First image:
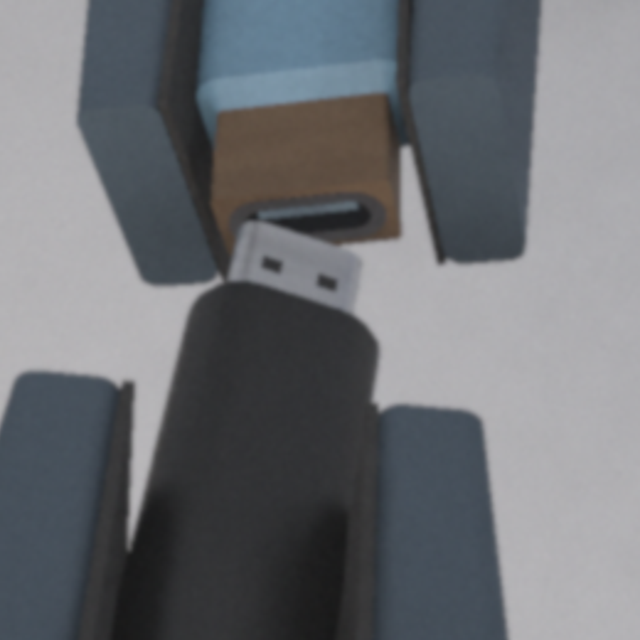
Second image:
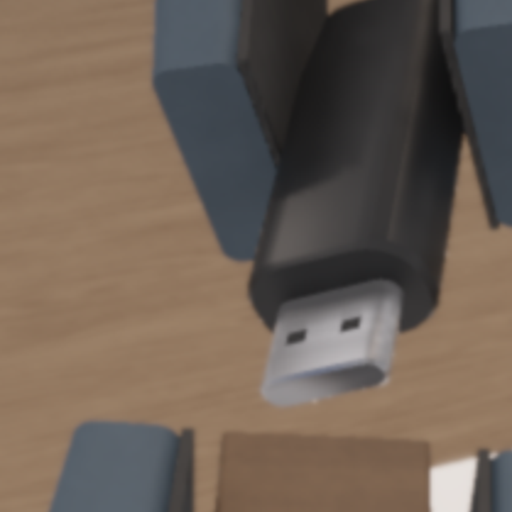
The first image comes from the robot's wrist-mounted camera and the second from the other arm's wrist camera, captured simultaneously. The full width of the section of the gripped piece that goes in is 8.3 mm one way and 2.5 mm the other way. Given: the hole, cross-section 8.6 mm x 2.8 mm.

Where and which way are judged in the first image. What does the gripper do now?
Swing the gripped piece's tail end 7° to the right, pivoting on its tip. Twist it 29° anticlockwise, as seen from its tail end. Shift the gripped piece 0.0027 m away from the viewer. Then slide it straight in.
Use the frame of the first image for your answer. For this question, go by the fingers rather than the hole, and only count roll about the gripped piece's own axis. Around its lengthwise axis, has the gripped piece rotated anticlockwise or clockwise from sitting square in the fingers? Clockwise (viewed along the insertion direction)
Clockwise
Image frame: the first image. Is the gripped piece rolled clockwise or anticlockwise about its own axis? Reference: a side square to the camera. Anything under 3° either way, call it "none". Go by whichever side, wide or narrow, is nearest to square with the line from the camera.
Clockwise
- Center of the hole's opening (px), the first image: (307, 219)
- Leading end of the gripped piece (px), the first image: (301, 245)
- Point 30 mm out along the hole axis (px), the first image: (296, 630)
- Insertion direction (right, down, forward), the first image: [0.00, -0.74, 0.67]
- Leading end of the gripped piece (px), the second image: (324, 385)
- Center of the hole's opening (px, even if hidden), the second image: (324, 471)
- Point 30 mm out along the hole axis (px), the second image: (335, 151)
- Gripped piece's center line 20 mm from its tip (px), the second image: (369, 163)
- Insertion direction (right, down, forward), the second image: [0.02, 0.65, -0.76]
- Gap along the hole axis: 0.0044 m
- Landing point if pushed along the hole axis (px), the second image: (322, 440)
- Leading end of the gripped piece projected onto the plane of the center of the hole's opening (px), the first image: (303, 193)
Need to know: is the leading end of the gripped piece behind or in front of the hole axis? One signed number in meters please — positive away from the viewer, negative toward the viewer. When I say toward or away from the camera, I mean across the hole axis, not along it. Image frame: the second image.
-0.0027
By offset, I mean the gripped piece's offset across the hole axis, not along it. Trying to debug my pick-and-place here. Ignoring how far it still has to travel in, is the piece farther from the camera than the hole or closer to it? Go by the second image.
Closer
